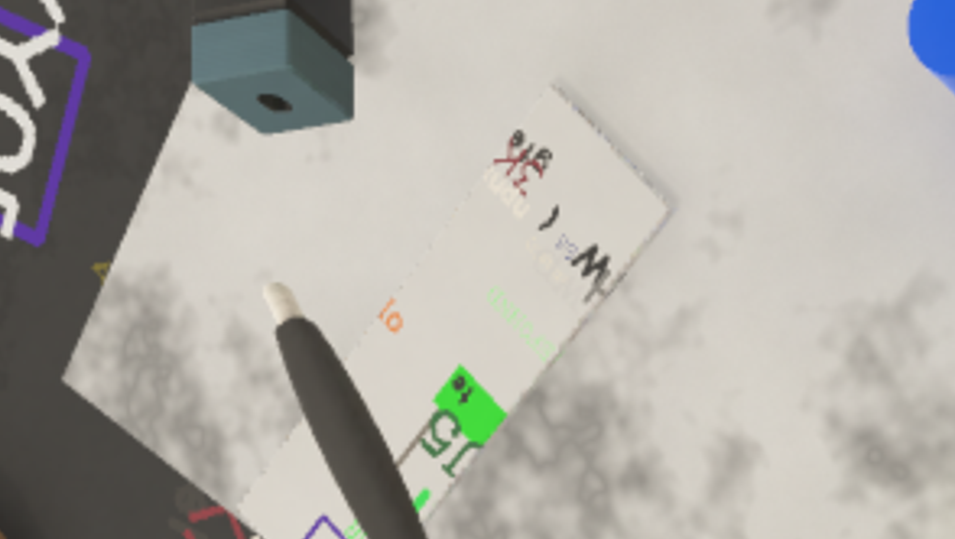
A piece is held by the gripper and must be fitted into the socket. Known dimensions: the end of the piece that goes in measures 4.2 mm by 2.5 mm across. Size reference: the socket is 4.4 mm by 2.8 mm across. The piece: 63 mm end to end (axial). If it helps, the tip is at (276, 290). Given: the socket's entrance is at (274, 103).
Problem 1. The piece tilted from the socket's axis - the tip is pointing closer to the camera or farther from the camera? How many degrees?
Farther, 17 degrees
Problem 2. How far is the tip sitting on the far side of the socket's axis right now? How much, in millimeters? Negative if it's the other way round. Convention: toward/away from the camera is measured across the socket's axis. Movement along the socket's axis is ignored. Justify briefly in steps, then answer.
Tip at (276, 290), socket at (274, 103)
Gap along the axis ≈ 20.9 mm
Pushed straight in, it lands at (276, 118)
Its miss has a component of 15.5 px farther from the camera
Scale that way ≈ 3.82 px/mm
Offset = 15.5 / 3.82 = 4.1 mm
Answer: 4.1
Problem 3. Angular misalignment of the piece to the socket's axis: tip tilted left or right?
Left
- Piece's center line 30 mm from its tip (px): (381, 503)
